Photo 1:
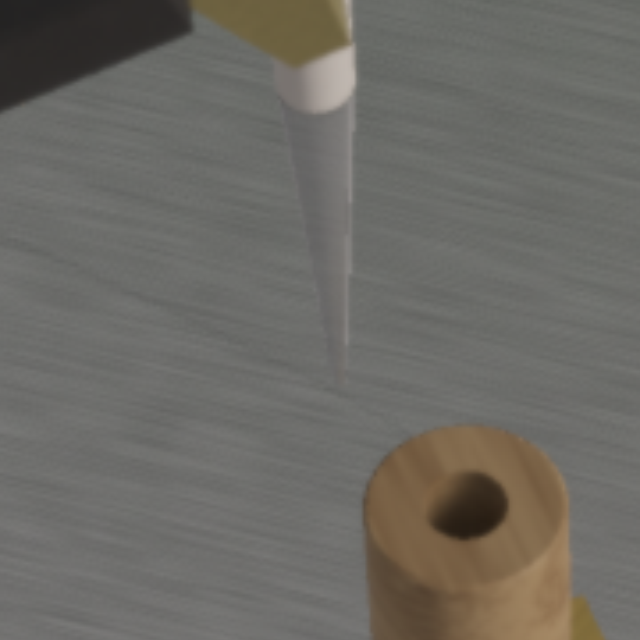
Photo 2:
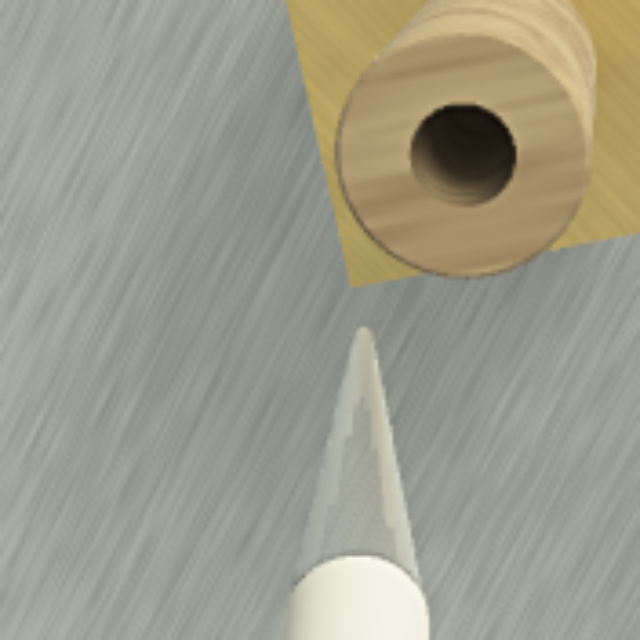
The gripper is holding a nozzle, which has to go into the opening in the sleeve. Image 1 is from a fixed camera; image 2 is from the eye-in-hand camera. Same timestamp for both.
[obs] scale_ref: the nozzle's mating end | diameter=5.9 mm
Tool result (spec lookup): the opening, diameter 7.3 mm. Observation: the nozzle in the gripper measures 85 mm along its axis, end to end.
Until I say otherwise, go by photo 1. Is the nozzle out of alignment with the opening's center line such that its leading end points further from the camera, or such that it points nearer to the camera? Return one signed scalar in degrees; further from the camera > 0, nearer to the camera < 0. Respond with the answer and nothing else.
6

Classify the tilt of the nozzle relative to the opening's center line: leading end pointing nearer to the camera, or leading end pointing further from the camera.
Further

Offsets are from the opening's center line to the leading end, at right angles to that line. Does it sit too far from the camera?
Yes.

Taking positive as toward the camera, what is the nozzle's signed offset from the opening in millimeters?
-4.4 mm

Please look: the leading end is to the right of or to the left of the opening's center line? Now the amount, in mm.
10.0 mm left

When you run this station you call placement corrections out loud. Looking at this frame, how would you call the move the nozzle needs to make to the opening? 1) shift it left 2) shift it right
2
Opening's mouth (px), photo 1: (465, 504)
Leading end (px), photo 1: (339, 380)
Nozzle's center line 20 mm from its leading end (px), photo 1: (329, 251)
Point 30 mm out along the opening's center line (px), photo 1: (456, 285)
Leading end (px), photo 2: (363, 336)
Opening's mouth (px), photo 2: (463, 155)
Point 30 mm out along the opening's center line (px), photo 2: (424, 252)
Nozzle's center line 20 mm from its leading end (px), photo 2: (360, 438)
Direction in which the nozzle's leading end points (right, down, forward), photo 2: [-0.15, -0.21, 0.97]
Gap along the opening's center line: 12.6 mm
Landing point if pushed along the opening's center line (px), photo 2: (384, 288)
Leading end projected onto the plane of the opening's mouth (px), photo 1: (346, 470)
